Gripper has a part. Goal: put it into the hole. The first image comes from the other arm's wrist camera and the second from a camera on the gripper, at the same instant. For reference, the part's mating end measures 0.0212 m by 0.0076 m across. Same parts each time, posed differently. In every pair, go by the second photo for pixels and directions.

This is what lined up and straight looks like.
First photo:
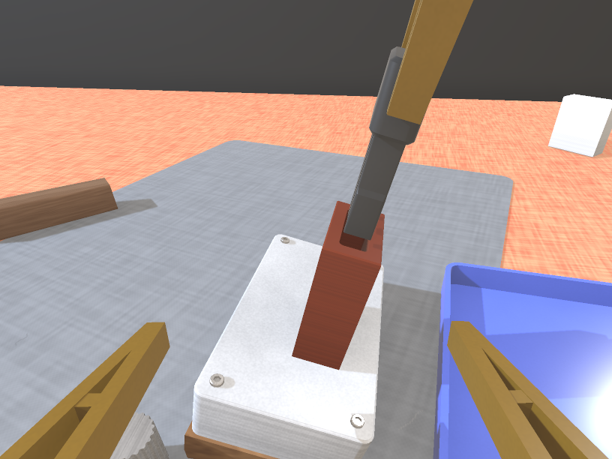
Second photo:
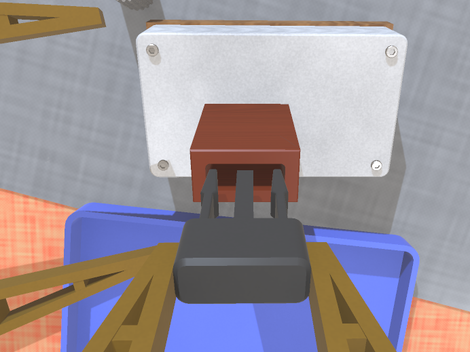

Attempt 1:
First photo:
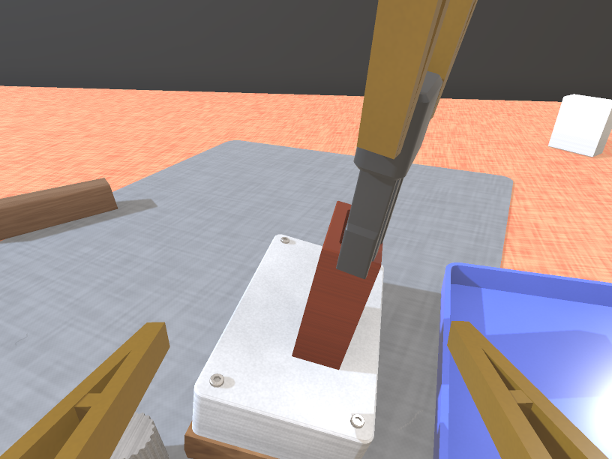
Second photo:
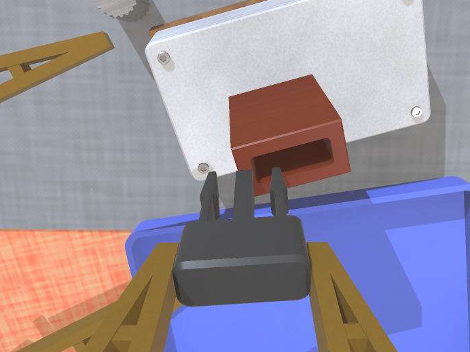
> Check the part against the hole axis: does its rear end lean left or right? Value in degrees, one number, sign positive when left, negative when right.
3

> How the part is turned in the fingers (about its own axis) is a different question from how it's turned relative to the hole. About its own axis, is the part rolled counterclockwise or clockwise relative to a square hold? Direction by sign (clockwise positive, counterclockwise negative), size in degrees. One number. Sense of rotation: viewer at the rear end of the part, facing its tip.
-4

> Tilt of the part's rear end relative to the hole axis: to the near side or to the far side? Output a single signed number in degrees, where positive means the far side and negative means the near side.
-3

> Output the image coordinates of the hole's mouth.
(292, 161)

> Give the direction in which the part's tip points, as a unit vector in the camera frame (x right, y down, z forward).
[-0.02, -0.43, 0.90]

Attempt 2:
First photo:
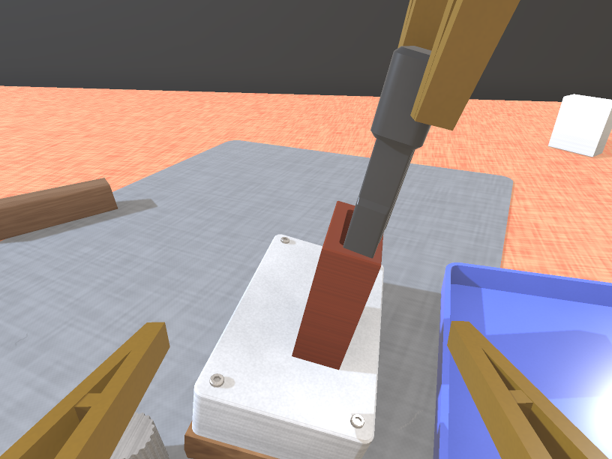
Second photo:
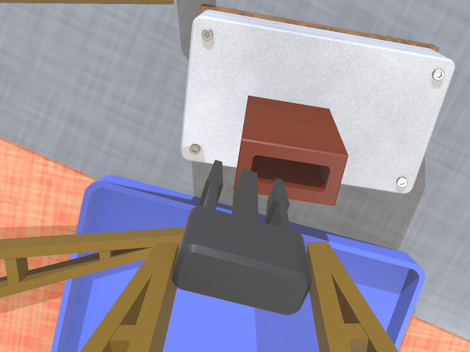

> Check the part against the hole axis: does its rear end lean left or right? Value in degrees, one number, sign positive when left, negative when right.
-2

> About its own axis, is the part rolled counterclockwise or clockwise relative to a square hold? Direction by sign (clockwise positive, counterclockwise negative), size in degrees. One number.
18

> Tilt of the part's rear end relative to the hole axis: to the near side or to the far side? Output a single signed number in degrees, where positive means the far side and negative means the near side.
0

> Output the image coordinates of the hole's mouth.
(289, 173)

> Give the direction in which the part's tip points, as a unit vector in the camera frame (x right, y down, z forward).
[-0.02, -0.43, 0.90]
